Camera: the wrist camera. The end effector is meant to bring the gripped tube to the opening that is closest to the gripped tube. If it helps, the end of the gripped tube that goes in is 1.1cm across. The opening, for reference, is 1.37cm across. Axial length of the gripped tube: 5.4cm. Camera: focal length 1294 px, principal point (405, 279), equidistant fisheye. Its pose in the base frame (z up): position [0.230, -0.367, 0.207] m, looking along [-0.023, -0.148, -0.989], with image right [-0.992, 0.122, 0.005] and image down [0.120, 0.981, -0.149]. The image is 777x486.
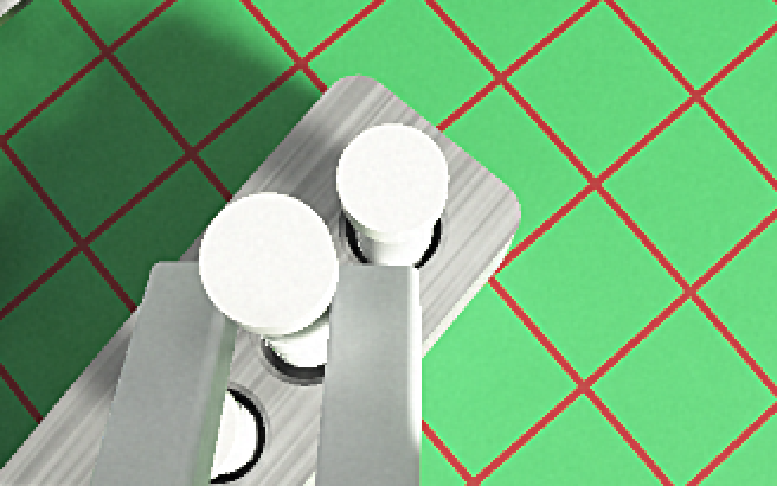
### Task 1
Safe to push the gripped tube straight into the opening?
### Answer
Yes. It's lined up and straight, so slide it straight in.

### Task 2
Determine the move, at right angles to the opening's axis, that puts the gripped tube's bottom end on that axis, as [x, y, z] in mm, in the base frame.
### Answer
[0.3, 0.0, 0.0]

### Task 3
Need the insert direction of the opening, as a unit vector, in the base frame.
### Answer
[0.00, 0.00, -1.00]
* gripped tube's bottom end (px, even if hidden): (306, 328)
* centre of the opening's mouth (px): (305, 330)
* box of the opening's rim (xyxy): [256, 282, 353, 378]
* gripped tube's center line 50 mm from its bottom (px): (270, 267)
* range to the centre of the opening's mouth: 18.1 cm
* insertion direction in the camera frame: [0.00, 0.15, 0.99]
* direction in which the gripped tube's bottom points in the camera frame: [0.00, 0.16, 0.99]

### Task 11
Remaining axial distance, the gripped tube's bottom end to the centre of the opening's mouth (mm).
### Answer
Hard to tell when looking along the axis: about 0 to 7 mm. A side view would help.
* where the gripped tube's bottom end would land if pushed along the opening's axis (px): (307, 329)
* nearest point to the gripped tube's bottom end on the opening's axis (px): (304, 328)
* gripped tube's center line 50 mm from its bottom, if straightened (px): (270, 272)
